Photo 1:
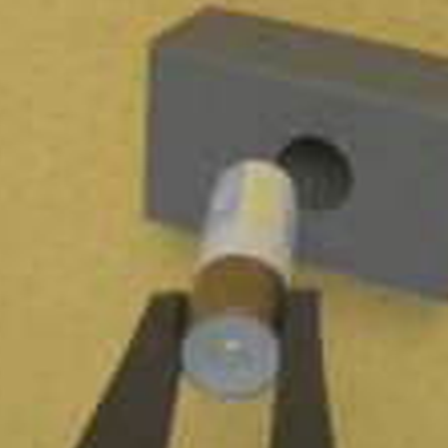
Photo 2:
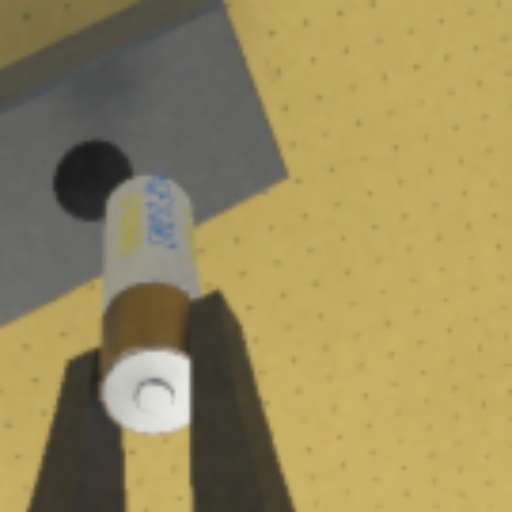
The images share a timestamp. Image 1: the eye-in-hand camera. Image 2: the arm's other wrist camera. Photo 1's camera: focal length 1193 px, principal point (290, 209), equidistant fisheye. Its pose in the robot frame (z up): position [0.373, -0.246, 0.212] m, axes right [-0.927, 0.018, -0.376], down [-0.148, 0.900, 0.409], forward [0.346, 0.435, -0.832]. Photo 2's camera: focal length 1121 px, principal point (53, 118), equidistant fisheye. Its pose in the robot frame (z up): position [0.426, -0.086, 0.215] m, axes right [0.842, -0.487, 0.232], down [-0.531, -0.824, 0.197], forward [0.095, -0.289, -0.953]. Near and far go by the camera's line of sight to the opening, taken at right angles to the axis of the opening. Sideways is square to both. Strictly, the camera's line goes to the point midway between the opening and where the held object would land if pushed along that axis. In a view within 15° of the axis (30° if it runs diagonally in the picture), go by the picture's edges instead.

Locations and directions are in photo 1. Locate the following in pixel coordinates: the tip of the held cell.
(255, 199)
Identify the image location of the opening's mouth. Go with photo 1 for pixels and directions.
(313, 174)
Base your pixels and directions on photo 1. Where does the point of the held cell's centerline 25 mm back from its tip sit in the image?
(244, 268)
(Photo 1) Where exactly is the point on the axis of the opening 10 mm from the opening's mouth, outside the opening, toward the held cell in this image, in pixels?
(293, 196)
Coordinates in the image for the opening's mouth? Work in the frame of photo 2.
(93, 180)
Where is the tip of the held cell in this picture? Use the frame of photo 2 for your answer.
(148, 213)
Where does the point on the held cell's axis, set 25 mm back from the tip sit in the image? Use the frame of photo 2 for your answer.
(151, 291)
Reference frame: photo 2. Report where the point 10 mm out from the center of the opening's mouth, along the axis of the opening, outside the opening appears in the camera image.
(109, 195)
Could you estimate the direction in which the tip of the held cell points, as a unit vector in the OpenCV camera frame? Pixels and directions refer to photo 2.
[0.06, -0.38, 0.92]
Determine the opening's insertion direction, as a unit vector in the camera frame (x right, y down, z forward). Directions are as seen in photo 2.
[-0.23, -0.20, 0.95]
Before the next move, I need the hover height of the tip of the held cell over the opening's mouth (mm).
19
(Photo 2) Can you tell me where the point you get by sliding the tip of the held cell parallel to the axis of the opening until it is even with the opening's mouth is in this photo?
(116, 184)
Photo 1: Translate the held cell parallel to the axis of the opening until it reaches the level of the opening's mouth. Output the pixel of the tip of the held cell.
(297, 157)
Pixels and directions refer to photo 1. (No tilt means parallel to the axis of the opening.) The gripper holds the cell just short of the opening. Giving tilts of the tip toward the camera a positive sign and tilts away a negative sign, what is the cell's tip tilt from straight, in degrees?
-14°
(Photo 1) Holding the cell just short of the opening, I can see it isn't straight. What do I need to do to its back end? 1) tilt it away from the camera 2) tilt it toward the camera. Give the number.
1
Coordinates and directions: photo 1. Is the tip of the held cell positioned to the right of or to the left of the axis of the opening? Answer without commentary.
Left
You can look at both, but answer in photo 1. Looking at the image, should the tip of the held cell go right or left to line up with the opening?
Right
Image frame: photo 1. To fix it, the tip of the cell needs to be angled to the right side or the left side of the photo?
It needs to be angled to the right side.
